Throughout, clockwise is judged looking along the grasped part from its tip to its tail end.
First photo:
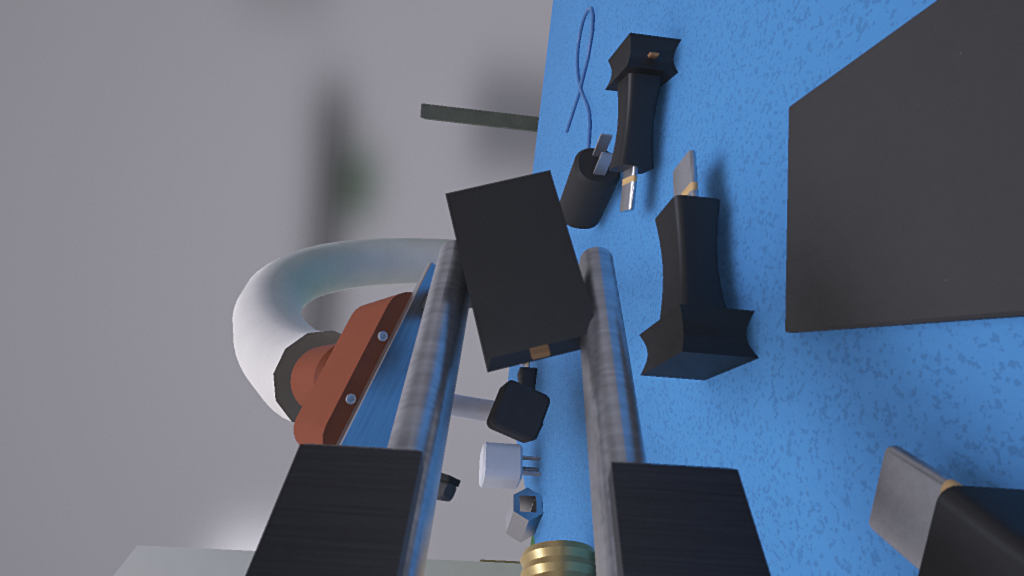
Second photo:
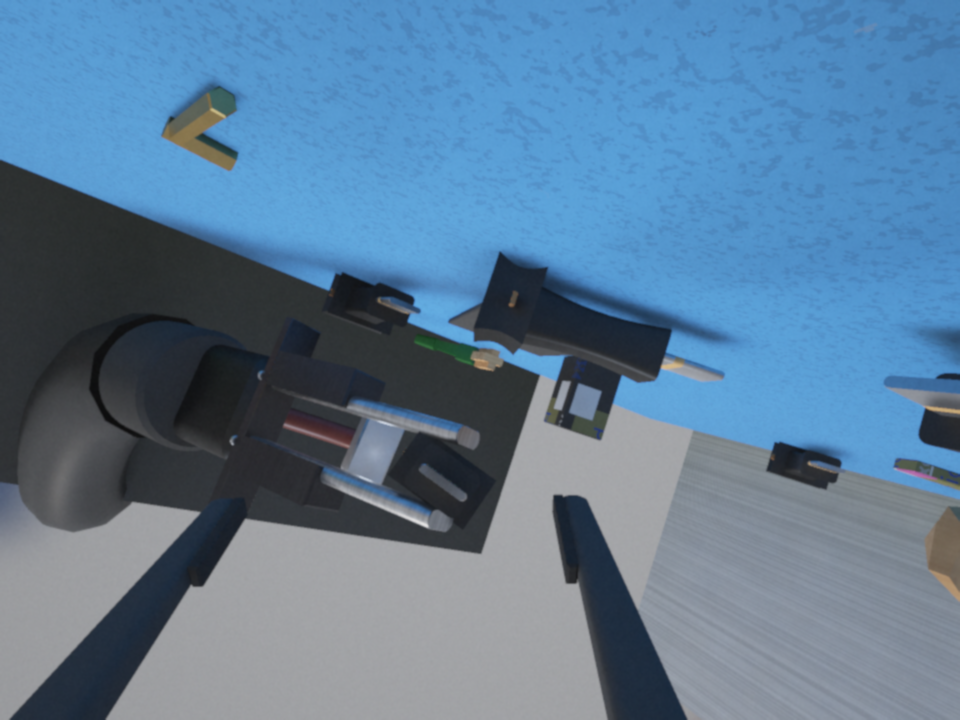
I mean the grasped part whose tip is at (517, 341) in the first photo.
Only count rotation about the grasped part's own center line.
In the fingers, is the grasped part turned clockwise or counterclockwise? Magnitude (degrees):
clockwise, 17 degrees
